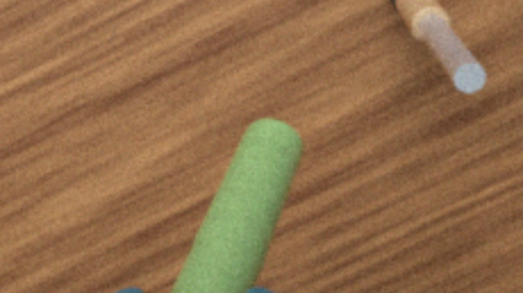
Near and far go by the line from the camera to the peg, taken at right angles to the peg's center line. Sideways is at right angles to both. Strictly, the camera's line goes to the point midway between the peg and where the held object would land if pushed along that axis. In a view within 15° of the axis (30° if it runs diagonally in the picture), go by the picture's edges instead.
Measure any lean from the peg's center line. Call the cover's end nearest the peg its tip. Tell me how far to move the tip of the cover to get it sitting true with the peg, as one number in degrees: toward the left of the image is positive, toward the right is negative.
20°
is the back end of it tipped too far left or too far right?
left
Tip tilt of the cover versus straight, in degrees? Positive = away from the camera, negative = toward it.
-4°
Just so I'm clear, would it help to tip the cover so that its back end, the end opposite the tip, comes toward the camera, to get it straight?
Yes
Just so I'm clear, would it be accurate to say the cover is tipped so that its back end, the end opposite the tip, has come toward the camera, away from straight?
No
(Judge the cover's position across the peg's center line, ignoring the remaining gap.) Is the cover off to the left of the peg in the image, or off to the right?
It's off to the left.
